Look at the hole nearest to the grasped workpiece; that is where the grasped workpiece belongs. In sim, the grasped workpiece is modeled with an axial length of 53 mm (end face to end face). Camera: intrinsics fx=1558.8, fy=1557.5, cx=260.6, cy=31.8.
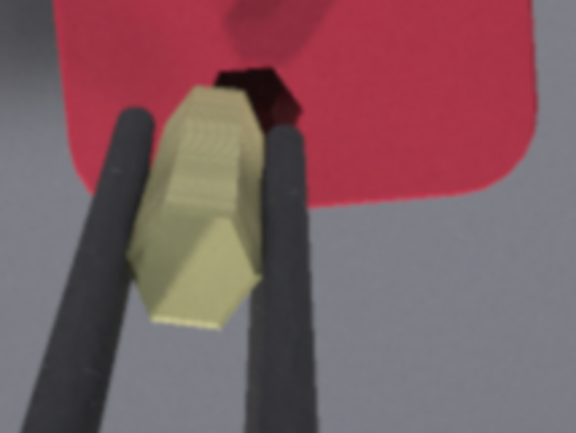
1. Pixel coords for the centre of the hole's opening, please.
(250, 113)

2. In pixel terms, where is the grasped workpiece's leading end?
(214, 128)

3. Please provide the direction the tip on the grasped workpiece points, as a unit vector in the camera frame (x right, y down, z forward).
[0.00, -0.13, 0.99]

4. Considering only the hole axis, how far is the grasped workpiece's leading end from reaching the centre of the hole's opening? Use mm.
Can't tell exactly from nearly end-on: about 0 to 18 mm. A side view would help.

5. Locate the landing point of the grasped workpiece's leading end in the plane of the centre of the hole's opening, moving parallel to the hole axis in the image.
(214, 117)

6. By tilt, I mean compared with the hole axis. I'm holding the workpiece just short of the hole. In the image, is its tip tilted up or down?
Down

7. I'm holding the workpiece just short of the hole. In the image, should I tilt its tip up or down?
Up

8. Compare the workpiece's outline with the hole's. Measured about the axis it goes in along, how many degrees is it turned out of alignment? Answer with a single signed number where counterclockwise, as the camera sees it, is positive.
-12 degrees

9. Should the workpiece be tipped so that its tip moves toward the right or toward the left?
Its tip should move toward the left.
